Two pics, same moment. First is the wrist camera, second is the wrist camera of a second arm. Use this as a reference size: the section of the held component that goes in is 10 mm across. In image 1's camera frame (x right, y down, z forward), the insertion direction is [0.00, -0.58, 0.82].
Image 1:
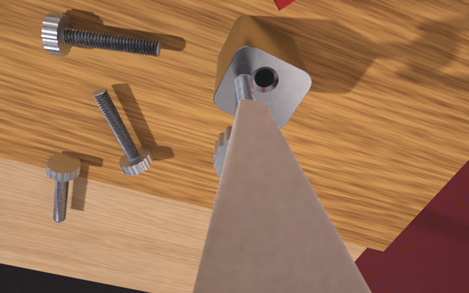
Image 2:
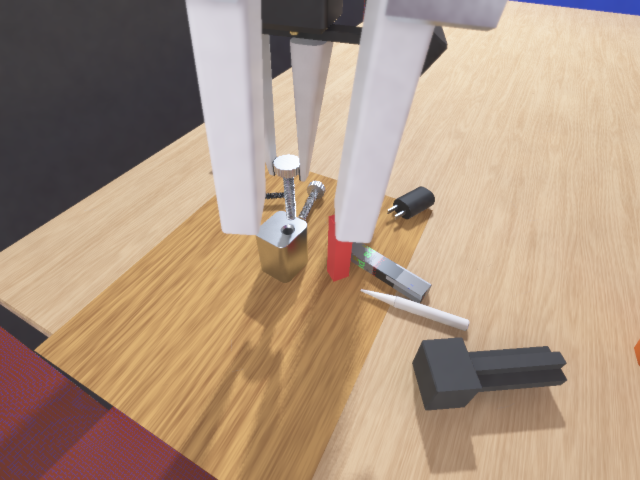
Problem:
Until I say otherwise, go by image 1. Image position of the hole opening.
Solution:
[264, 79]

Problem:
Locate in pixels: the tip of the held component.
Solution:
[243, 82]

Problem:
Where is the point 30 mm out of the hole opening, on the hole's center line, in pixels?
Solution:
[269, 108]

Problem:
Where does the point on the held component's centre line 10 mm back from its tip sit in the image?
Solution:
[244, 92]

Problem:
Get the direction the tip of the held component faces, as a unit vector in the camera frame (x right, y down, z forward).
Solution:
[0.00, -0.58, 0.82]

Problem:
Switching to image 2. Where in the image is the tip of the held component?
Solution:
[291, 217]

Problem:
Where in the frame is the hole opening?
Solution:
[287, 229]

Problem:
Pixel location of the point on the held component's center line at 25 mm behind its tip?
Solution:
[289, 197]

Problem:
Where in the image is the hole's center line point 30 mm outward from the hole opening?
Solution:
[285, 206]

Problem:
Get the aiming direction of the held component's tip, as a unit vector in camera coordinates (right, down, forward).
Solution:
[-0.01, 0.69, 0.72]

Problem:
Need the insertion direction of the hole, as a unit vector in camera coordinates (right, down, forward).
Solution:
[-0.01, 0.69, 0.72]

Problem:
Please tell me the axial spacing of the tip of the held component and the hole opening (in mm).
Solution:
7

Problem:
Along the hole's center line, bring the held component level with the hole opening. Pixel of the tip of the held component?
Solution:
[291, 222]

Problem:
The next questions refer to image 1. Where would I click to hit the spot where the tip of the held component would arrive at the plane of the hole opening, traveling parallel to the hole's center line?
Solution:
[243, 77]

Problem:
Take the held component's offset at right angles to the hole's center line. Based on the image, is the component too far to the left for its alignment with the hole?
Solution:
Yes

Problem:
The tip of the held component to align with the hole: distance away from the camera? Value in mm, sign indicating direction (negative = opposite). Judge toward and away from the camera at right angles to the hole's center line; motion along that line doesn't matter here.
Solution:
3

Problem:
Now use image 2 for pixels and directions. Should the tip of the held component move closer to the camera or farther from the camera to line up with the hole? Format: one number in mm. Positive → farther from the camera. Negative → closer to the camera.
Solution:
-10
